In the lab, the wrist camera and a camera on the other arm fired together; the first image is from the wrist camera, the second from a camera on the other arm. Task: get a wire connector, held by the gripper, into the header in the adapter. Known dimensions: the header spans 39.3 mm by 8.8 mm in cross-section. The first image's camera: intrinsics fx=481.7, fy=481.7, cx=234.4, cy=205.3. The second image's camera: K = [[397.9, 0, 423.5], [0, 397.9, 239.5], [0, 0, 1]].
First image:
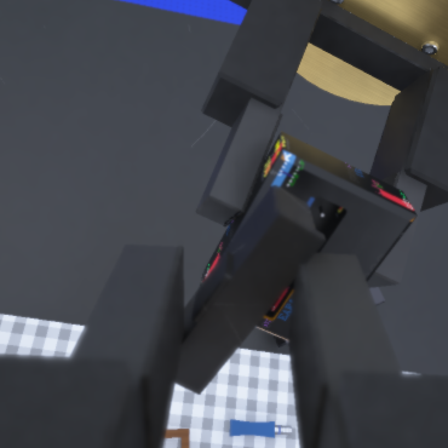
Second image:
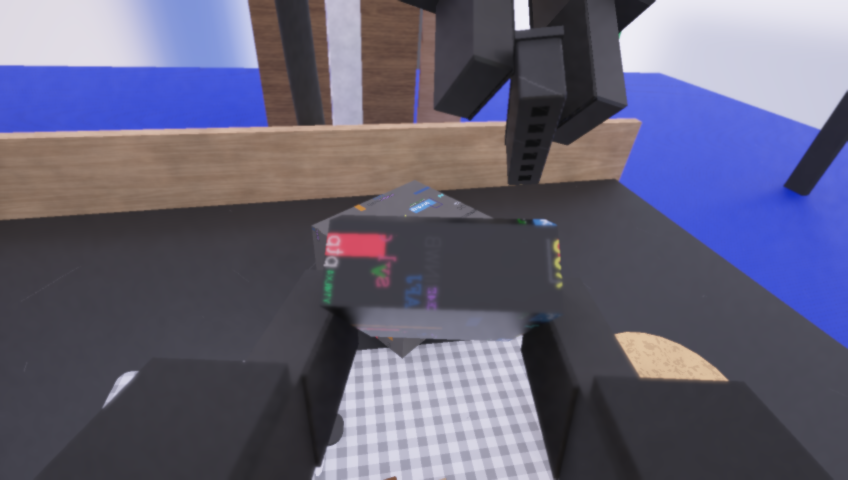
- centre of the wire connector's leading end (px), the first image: (237, 268)
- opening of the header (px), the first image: (293, 263)
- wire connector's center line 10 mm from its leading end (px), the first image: (236, 297)
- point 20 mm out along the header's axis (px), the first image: (297, 312)
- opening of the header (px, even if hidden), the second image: (449, 257)
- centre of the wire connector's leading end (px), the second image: (531, 150)
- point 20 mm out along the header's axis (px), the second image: (450, 178)
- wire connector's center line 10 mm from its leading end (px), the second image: (528, 112)
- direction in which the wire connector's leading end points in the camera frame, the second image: [-0.02, 0.96, -0.28]
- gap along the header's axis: 24 mm
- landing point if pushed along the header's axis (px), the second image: (536, 250)
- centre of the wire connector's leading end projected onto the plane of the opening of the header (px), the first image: (242, 213)
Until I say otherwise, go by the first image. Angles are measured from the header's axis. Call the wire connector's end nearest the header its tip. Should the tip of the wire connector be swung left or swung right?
It should be swung right.
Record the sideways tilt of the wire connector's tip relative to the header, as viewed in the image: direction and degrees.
Left, 2°
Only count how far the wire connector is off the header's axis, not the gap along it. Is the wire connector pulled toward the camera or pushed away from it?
pulled
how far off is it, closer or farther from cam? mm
closer, 15 mm
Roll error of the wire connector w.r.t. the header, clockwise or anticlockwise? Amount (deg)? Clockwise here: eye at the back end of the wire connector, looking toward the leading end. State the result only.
6° clockwise
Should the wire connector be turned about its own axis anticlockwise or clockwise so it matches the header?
anticlockwise
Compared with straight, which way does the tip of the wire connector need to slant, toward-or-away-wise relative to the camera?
Toward the camera
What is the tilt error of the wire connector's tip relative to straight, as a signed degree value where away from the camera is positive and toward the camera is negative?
+2°
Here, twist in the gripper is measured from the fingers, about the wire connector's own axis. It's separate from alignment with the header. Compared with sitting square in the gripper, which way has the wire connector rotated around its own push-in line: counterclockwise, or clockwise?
It has rotated clockwise, by 30 degrees.
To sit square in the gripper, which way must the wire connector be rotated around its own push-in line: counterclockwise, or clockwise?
It must be rotated counterclockwise, by 30 degrees.
